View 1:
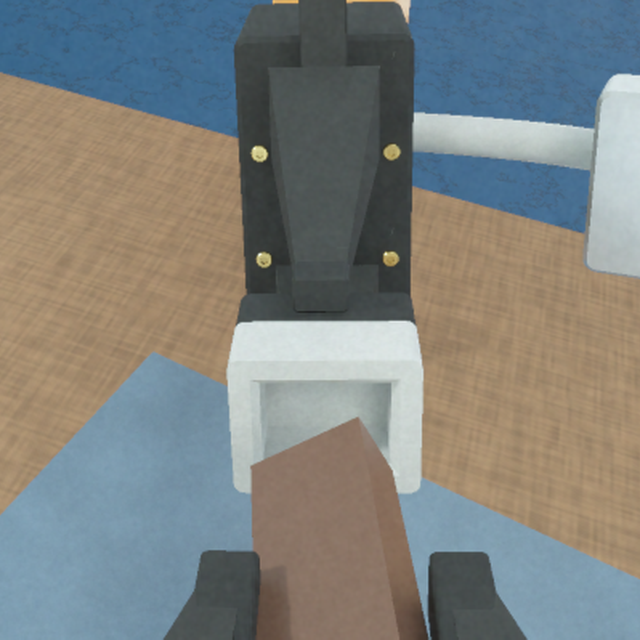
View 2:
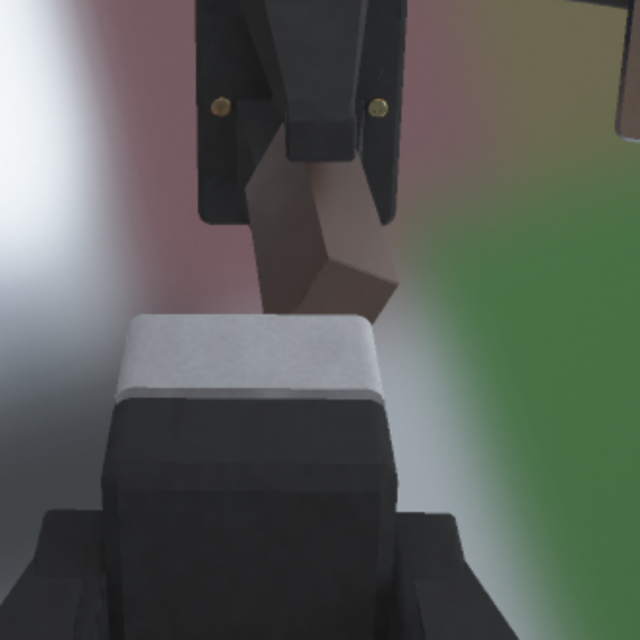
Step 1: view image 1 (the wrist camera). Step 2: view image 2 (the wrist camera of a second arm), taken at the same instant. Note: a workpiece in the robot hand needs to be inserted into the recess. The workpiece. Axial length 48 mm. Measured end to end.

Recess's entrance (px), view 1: x=325, y=428
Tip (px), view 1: x=321, y=466
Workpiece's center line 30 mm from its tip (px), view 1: x=340, y=624
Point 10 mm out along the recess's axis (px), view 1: x=325, y=461
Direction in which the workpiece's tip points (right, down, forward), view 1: [-0.06, -0.44, 0.90]
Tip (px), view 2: x=333, y=318
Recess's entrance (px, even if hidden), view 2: x=249, y=438
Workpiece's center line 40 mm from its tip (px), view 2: x=302, y=181
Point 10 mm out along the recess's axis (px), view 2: x=249, y=391
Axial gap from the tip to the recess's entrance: 28.4 mm
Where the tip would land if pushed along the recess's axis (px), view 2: x=348, y=440
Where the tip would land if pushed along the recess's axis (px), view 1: x=323, y=371

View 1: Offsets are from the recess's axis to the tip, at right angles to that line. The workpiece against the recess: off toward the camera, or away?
toward the camera

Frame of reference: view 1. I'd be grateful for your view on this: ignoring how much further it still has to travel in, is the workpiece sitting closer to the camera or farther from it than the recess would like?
closer

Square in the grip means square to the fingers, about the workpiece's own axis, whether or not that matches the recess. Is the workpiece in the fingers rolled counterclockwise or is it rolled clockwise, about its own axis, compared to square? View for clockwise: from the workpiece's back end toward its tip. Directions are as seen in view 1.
Counterclockwise

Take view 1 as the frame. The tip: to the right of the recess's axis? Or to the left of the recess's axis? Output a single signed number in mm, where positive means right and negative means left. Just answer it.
-0.5

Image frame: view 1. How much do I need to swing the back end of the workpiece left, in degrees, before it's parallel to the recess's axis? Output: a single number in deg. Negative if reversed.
6

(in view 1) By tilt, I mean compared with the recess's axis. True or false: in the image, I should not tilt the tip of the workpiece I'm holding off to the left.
True

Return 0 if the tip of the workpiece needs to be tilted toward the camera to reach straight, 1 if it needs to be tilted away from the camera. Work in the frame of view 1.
1

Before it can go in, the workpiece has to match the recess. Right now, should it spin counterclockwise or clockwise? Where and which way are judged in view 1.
clockwise

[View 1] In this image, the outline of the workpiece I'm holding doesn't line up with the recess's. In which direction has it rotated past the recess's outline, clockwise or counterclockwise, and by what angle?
Counterclockwise, 26°.

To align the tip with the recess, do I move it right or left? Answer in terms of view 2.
Left

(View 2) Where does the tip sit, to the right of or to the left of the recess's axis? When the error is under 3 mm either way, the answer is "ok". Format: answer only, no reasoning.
Right

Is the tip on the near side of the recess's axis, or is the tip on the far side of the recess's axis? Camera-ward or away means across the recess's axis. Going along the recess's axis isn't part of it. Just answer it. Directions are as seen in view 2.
Far side

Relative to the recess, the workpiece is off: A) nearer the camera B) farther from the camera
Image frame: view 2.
B
